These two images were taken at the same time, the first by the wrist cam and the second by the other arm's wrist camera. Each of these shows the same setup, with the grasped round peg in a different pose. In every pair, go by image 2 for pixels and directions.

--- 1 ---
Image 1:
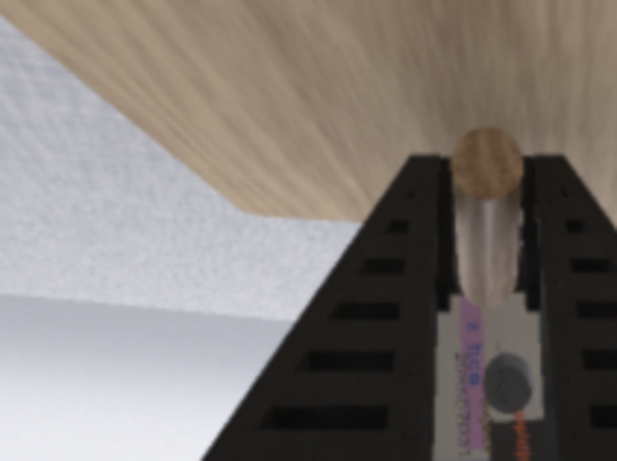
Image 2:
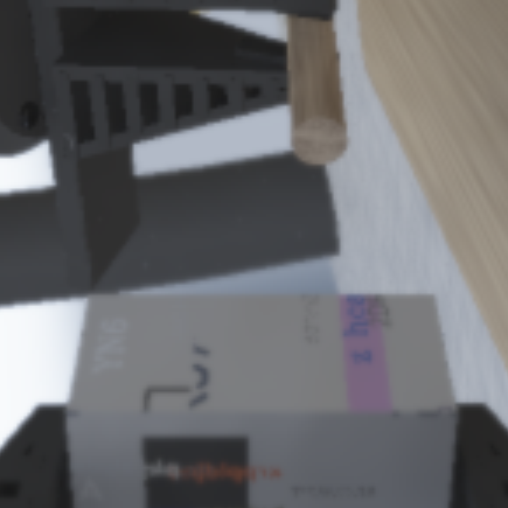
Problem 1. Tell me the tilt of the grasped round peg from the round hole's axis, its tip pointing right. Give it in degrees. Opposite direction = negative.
0

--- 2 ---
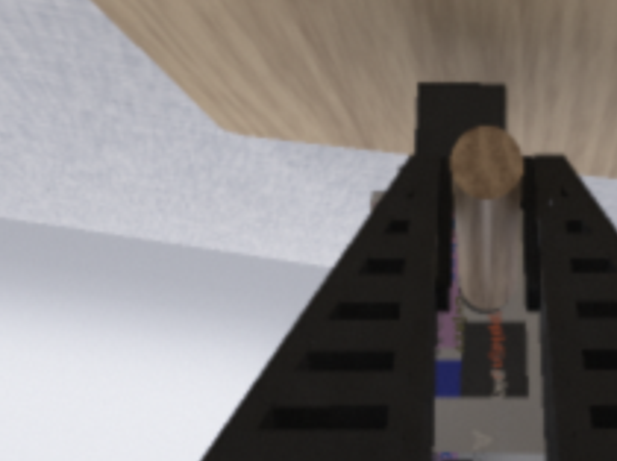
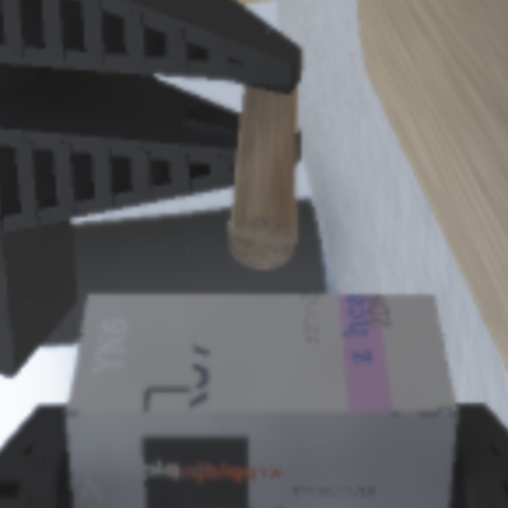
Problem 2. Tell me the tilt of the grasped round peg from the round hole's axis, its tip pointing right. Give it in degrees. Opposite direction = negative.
-2

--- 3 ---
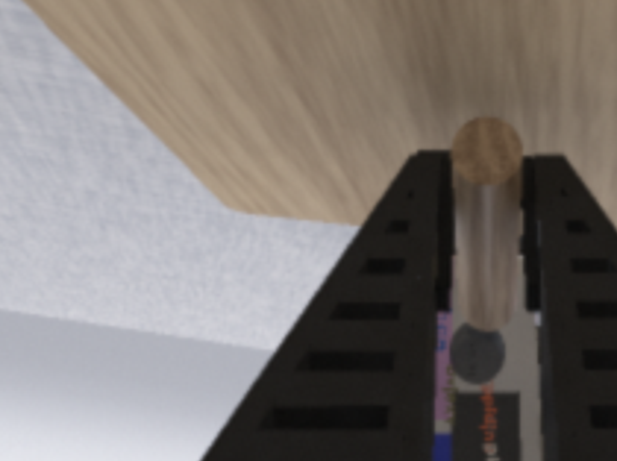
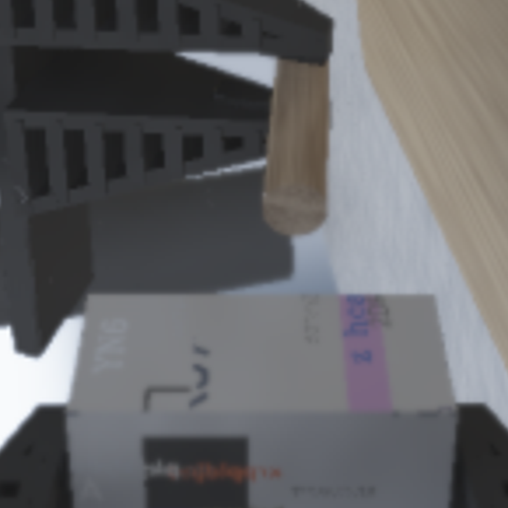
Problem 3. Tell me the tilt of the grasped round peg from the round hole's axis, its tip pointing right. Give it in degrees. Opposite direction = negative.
-3

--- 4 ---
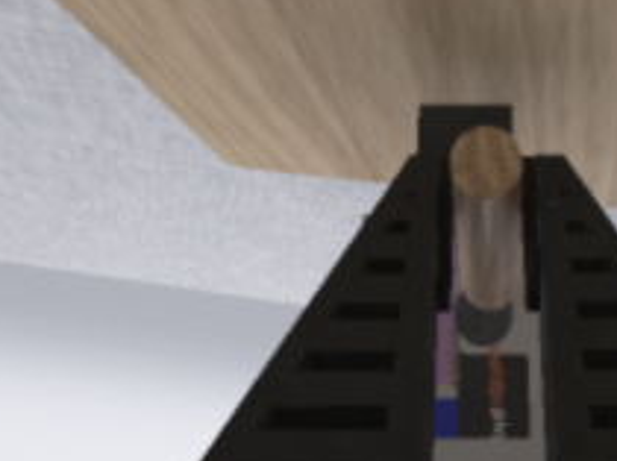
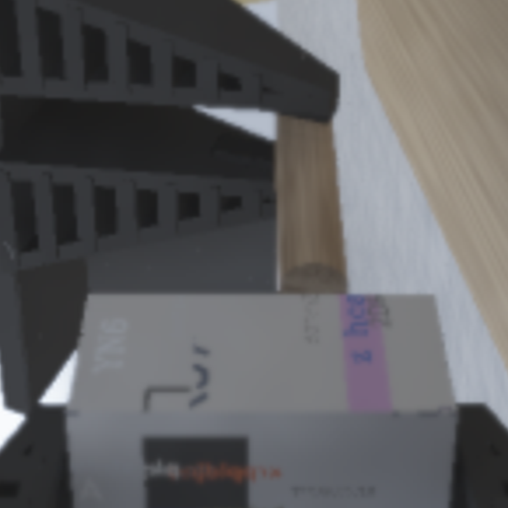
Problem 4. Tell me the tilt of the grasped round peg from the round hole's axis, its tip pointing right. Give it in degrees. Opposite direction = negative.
0
